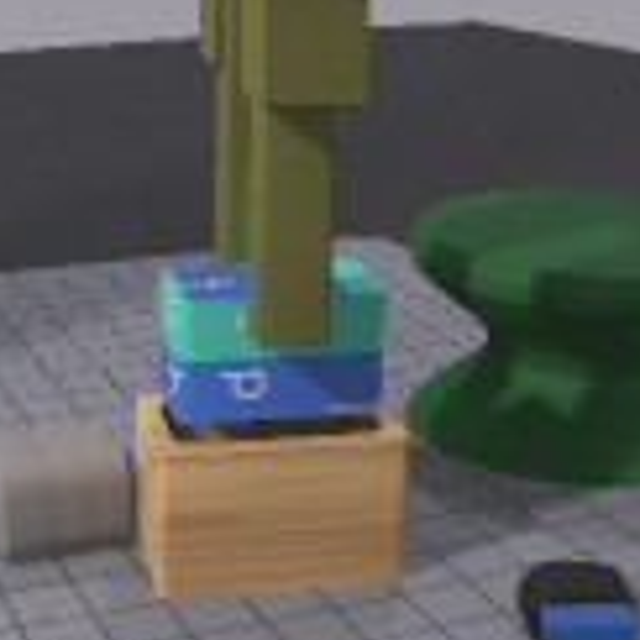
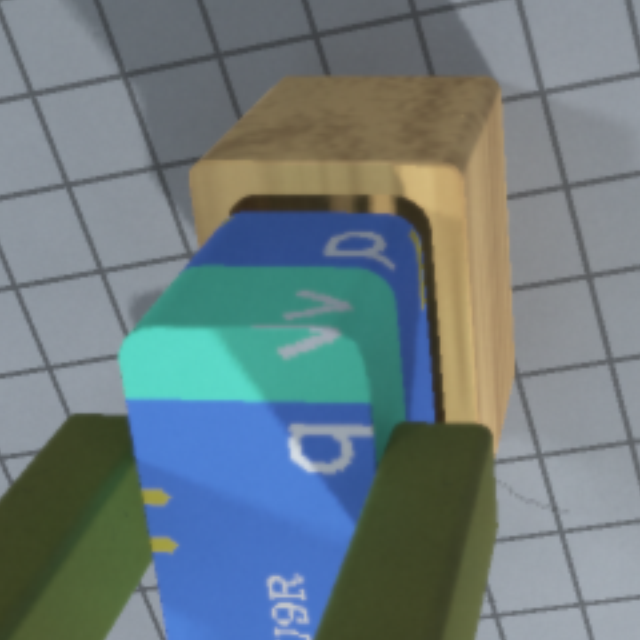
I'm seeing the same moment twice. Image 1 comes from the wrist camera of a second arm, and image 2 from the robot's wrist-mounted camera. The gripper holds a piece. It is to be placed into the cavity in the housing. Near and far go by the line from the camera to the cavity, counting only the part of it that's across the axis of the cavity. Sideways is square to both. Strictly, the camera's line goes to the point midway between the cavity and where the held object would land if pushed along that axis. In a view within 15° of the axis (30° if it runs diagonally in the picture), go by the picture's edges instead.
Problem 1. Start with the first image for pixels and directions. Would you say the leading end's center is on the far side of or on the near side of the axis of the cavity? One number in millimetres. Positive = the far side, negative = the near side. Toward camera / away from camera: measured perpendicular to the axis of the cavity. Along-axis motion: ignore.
0.0
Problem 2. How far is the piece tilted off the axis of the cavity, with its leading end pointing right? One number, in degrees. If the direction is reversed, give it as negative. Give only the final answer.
0
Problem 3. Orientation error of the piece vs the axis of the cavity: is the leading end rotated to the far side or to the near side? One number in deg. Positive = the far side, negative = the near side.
0
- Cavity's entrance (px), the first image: (269, 415)
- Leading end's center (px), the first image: (269, 397)
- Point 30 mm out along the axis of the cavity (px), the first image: (271, 279)
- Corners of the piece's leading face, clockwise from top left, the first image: (157, 383), (354, 371), (385, 412), (175, 426)
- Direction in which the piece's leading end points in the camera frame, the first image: [-0.02, 0.96, 0.29]
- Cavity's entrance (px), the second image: (341, 351)
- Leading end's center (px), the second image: (332, 369)
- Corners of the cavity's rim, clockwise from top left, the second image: (222, 193), (429, 195), (451, 497), (262, 492)
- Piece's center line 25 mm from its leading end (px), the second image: (264, 506)
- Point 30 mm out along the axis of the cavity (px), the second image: (260, 512)
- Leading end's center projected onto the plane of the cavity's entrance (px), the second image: (341, 351)
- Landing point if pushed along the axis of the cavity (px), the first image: (269, 415)
